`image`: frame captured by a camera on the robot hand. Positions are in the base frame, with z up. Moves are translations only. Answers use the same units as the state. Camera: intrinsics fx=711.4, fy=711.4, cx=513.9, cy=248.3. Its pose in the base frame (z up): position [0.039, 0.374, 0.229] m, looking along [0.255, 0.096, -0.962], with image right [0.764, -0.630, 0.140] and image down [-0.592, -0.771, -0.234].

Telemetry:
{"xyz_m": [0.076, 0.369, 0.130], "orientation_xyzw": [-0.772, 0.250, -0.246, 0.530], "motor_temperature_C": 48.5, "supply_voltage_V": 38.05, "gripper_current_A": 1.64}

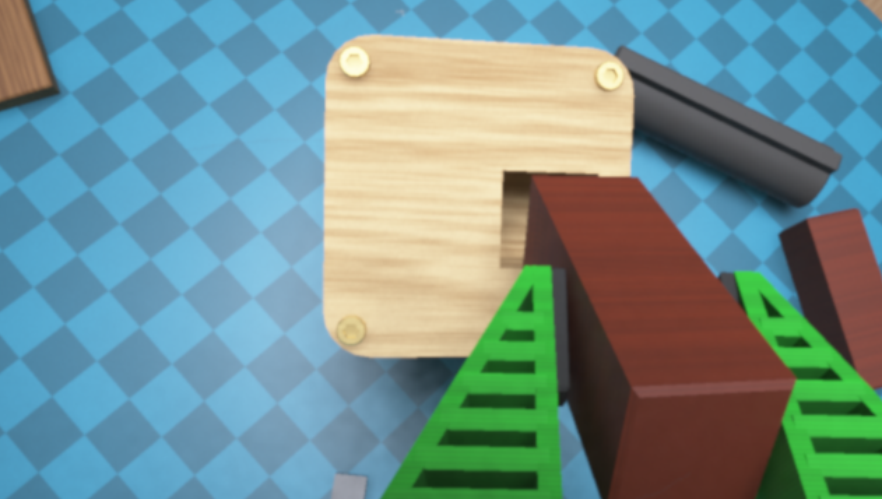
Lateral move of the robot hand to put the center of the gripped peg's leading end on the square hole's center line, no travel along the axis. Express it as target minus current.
[-0.002, 0.002, 0.000]

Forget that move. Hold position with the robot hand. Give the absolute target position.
[0.076, 0.369, 0.130]
